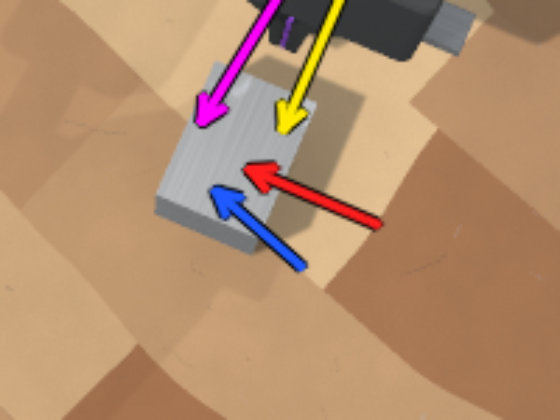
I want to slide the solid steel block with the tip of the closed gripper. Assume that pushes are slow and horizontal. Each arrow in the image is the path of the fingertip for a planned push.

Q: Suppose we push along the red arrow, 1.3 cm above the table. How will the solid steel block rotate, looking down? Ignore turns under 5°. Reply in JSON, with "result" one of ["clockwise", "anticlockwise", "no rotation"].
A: {"result": "no rotation"}

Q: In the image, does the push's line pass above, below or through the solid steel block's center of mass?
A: Through it

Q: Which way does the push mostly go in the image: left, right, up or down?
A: left

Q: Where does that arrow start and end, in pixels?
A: From (377, 224) to (249, 169)
